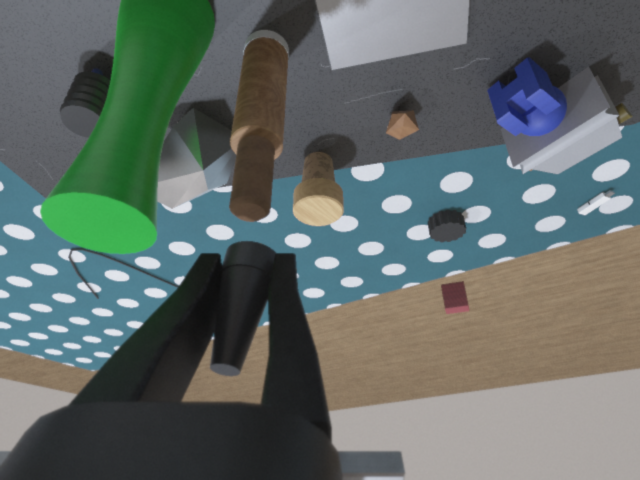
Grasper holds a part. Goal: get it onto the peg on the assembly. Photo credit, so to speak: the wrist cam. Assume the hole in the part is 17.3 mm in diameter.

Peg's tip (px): [249, 212]
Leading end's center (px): [253, 257]
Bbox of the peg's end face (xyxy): [233, 203, 265, 221]
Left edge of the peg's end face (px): [233, 211]
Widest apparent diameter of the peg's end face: 32 px
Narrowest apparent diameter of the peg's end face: 18 px
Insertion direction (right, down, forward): [0.00, -0.84, 0.54]
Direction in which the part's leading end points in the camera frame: [0.11, -0.78, 0.62]
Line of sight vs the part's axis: 56°
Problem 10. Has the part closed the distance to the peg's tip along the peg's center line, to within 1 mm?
No
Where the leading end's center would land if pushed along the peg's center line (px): [257, 216]
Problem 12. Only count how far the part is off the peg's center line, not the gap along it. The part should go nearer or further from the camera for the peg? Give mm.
Nearer, 2.1 mm.
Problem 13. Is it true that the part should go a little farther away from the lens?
No
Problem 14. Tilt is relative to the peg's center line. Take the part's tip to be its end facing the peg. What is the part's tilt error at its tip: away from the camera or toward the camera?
The tip is off by 5° away from the camera.
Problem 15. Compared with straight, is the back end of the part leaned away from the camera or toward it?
Toward the camera
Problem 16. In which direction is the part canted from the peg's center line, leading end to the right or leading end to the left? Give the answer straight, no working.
Right
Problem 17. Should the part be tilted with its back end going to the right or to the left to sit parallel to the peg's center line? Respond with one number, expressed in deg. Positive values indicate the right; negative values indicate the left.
7
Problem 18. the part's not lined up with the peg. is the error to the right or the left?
to the right
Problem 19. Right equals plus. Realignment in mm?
-3.3 mm
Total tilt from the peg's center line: 9°
